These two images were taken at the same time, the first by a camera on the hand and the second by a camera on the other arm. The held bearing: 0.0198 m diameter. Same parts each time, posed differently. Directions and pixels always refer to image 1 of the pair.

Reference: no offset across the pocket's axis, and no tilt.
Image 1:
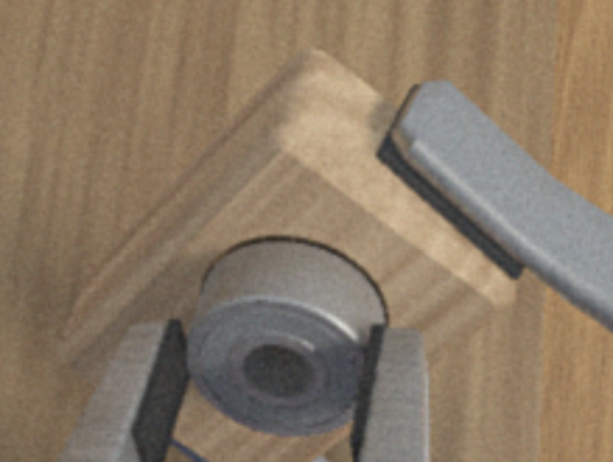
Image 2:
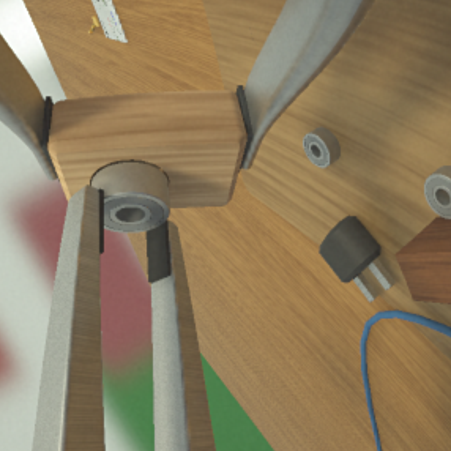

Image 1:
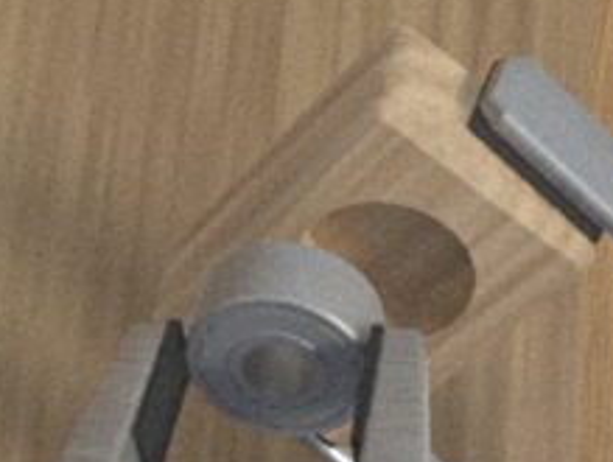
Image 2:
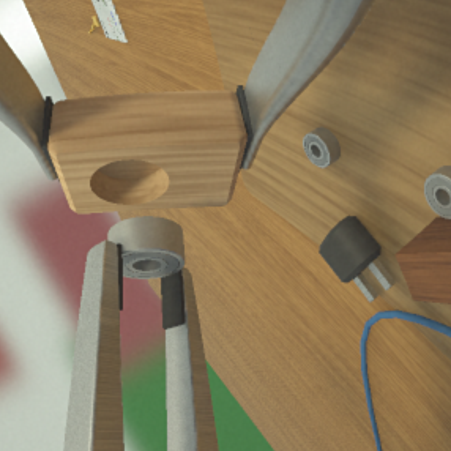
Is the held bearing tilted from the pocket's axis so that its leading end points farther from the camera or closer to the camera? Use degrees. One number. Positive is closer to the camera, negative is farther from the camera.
-1
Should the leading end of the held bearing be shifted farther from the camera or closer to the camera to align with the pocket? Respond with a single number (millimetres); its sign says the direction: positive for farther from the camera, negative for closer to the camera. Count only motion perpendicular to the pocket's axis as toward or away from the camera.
1.0
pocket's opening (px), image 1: (384, 274)

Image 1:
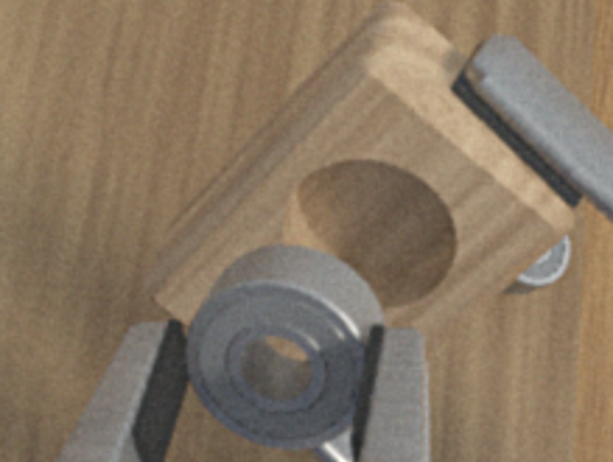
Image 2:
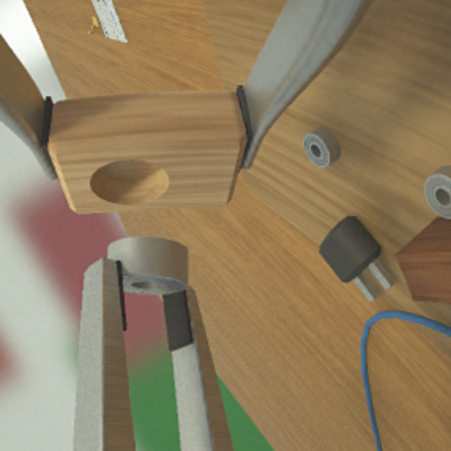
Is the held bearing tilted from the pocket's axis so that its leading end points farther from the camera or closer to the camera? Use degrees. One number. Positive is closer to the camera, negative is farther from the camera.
-7
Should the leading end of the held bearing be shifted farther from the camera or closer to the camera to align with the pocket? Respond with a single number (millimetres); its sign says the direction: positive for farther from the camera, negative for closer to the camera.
-2.2
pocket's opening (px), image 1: (369, 236)

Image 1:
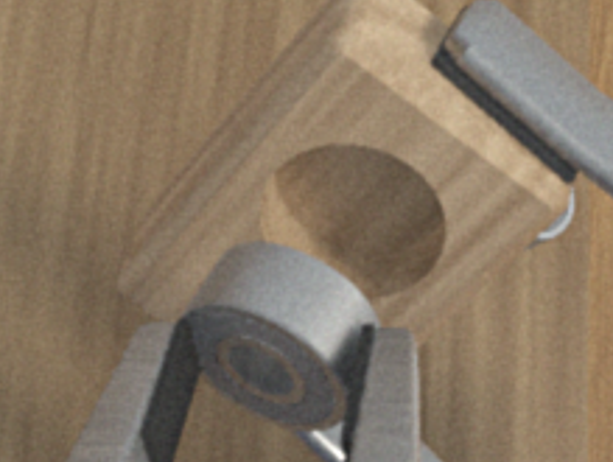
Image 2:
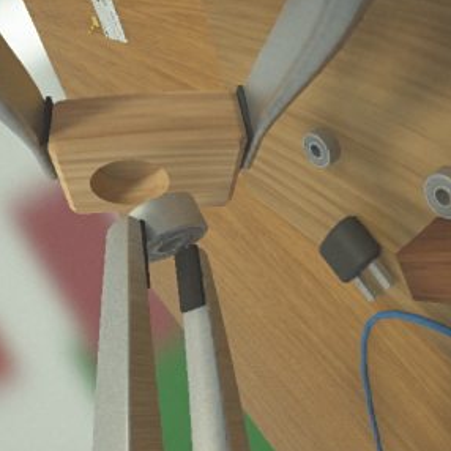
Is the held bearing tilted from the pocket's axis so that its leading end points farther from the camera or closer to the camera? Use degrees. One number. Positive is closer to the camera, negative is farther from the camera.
16
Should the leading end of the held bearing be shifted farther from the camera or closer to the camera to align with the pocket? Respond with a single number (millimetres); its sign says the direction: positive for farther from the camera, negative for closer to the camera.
-5.9
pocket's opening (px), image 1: (352, 224)
